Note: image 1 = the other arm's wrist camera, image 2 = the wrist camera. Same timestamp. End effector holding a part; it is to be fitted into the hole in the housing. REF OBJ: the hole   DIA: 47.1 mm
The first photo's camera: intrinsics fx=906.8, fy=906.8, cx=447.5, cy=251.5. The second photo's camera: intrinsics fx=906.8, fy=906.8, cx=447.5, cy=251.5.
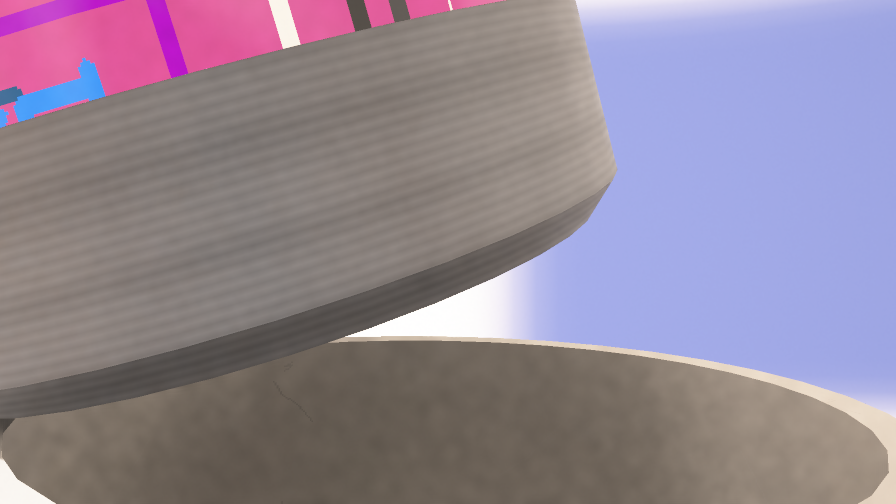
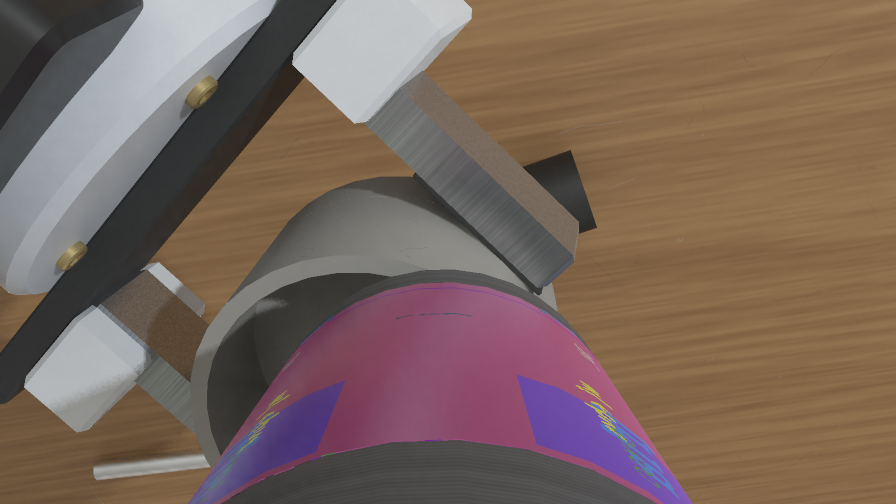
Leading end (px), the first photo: [287, 285]
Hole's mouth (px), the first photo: [445, 404]
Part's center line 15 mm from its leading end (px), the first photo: [216, 58]
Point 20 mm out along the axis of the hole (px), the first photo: [452, 61]
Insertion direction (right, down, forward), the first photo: [-0.02, 1.00, 0.06]
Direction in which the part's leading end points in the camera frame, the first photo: [0.27, 0.95, 0.16]
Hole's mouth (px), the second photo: [368, 424]
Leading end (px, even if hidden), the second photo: [443, 433]
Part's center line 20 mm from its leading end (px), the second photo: [442, 493]
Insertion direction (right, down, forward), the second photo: [0.12, -0.40, 0.91]
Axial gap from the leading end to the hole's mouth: 6.3 mm
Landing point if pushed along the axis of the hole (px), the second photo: [448, 407]
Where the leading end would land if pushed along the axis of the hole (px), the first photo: [287, 381]
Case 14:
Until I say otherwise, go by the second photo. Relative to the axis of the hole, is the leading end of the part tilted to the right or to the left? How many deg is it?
Left, 3°
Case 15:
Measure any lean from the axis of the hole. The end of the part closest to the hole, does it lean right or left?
It leans left.
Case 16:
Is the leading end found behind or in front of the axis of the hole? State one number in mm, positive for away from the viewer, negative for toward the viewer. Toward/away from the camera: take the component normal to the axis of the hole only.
-6.5
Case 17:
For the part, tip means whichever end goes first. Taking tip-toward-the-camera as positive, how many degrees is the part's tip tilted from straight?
-17 degrees
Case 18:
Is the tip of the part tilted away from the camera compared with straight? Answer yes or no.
yes
